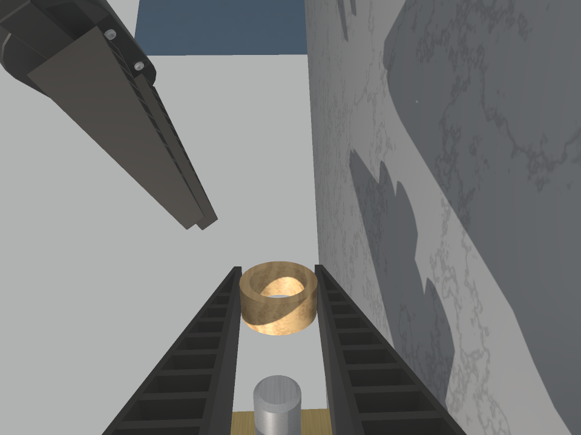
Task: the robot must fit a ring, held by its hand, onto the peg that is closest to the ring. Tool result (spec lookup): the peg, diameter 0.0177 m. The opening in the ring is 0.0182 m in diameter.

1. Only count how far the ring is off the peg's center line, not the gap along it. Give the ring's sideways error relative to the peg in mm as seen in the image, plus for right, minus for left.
+1 mm
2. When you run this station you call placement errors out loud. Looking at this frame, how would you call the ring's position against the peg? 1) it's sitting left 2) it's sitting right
2
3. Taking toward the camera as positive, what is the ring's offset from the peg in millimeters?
3 mm
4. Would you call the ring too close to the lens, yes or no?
Yes
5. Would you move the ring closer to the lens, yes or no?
No
